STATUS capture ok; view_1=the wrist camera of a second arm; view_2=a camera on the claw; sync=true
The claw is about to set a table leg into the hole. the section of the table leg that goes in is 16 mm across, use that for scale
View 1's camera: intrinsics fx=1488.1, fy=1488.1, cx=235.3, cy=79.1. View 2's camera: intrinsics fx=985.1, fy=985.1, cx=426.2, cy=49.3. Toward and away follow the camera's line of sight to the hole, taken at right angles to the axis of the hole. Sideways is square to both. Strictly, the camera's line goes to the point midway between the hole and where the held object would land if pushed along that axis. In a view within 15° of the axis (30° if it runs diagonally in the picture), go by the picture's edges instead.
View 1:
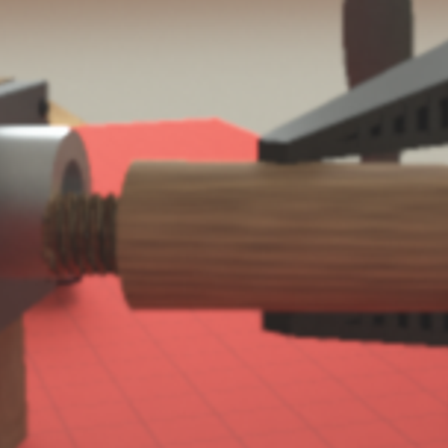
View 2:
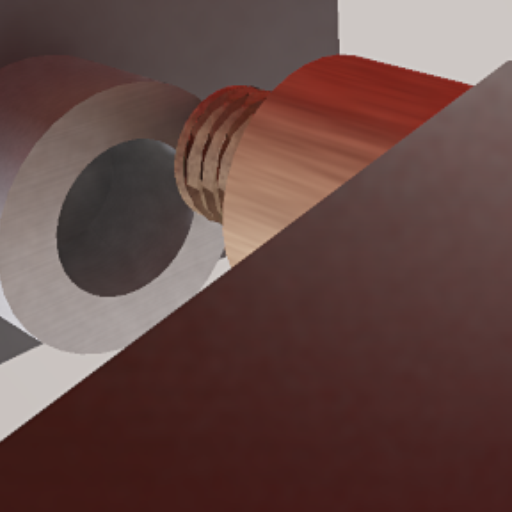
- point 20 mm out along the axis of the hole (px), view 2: [259, 275]
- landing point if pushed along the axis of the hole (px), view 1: [52, 233]
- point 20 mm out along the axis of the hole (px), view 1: [173, 203]
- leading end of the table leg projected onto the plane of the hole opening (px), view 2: [226, 150]
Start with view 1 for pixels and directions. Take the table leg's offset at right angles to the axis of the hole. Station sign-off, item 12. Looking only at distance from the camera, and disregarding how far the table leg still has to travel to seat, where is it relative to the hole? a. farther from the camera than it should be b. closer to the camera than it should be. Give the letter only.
b
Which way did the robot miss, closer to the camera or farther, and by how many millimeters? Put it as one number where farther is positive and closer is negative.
-12.4 mm
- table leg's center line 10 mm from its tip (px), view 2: [288, 171]
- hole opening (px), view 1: [72, 203]
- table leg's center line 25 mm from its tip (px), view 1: [186, 234]
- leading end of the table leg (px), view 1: [53, 233]
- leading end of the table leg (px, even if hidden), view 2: [227, 150]
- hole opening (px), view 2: [130, 217]
